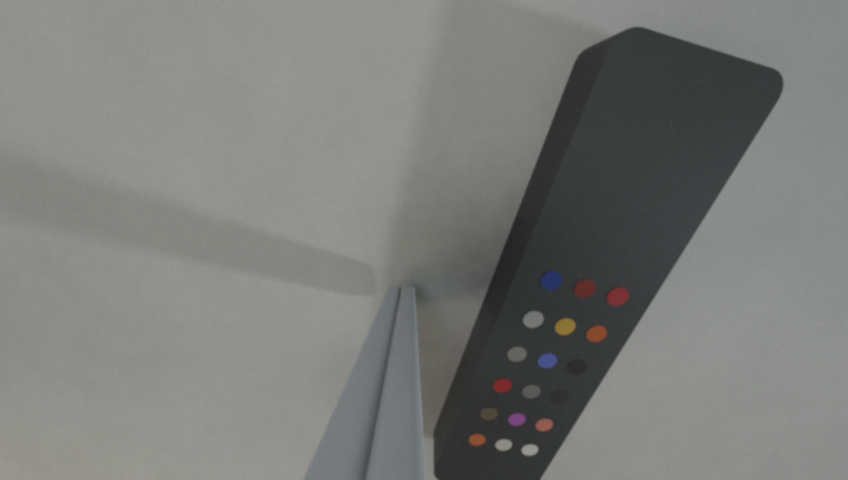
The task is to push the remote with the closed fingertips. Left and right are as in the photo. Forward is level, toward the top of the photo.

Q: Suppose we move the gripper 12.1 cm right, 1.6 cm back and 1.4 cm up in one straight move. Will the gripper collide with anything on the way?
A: Yes

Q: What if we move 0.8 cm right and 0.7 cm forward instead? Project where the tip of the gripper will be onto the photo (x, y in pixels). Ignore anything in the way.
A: (421, 285)
